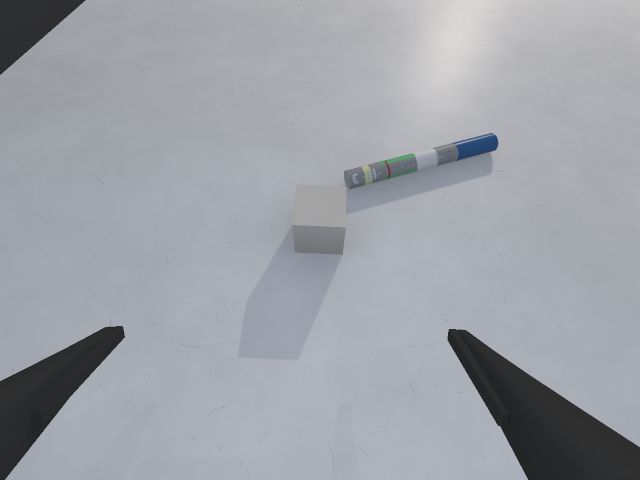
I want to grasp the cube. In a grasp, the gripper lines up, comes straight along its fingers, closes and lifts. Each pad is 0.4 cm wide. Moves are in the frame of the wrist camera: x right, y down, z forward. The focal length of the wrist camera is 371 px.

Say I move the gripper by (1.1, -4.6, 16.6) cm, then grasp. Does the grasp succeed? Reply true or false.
true
